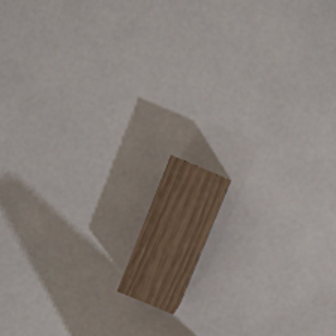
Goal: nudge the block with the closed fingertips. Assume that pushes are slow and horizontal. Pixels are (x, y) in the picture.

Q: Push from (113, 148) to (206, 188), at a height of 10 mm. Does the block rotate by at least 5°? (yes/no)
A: yes
